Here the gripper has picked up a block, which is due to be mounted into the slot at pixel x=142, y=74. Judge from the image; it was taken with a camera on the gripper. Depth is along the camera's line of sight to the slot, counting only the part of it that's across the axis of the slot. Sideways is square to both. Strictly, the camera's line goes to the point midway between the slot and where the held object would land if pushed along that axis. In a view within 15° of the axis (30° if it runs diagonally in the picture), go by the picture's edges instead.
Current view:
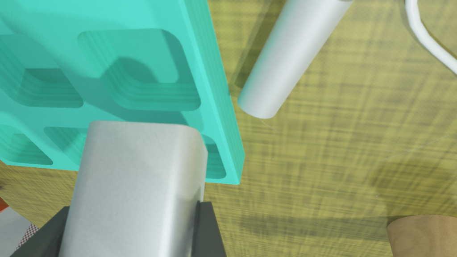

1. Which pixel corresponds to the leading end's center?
[154, 139]

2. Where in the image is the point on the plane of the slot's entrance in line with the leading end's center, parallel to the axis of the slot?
[166, 109]

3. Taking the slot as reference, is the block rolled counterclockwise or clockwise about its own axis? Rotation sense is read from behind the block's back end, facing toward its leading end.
Clockwise

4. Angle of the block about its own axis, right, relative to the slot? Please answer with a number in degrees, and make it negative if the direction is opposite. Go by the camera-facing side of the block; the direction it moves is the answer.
10

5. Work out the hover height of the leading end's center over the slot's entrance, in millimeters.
16.5 mm

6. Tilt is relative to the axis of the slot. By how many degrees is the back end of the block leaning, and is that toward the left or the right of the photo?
13°, toward the right.

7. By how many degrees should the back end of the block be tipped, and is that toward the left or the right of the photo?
13°, toward the left.

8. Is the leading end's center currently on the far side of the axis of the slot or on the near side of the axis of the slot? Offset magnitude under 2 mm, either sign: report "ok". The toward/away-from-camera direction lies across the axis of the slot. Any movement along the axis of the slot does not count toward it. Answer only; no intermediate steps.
Far side

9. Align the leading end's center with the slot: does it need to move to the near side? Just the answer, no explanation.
Yes

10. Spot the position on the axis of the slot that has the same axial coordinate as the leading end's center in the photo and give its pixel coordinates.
[126, 105]

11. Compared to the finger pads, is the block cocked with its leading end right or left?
Right

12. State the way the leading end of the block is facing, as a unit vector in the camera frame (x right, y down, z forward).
[0.07, -0.94, 0.34]

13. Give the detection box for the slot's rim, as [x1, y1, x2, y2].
[68, 27, 205, 111]

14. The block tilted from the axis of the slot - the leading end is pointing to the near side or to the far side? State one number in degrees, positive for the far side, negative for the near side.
-13

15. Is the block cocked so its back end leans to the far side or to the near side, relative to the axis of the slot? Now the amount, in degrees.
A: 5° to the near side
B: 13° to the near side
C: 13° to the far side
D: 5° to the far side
C

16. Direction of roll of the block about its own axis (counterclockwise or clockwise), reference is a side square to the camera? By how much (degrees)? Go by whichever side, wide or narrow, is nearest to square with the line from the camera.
Counterclockwise, 18°
